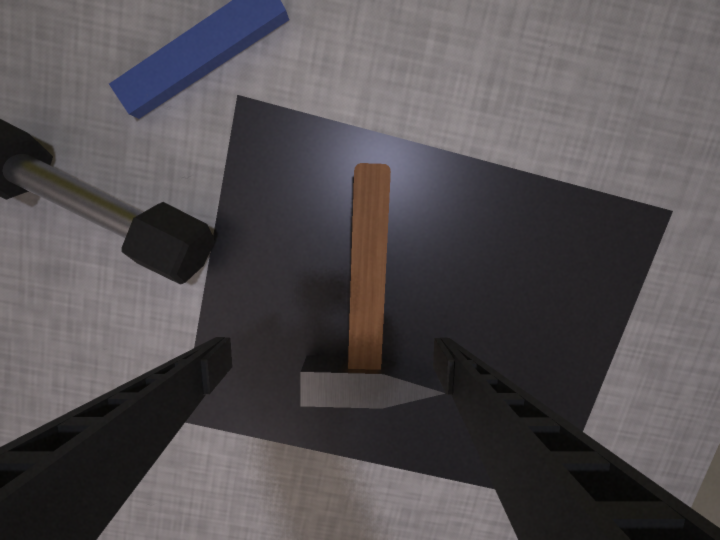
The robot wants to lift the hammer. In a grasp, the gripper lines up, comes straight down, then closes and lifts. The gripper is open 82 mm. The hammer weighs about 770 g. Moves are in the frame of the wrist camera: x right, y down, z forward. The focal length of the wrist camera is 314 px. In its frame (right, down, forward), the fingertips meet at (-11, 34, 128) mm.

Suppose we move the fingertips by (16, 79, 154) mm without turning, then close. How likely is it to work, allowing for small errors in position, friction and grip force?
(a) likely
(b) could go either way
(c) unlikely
c

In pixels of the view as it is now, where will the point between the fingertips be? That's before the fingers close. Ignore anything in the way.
(365, 395)

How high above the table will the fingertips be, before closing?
11 mm

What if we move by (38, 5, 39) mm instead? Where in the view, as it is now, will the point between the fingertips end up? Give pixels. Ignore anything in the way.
(410, 342)

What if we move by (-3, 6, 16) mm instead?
(328, 357)

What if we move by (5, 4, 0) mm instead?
(344, 361)

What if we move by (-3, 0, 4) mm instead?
(327, 349)

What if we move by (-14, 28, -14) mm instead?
(291, 441)

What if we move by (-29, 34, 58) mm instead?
(292, 383)

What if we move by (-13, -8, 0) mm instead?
(299, 333)

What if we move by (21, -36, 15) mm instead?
(381, 265)
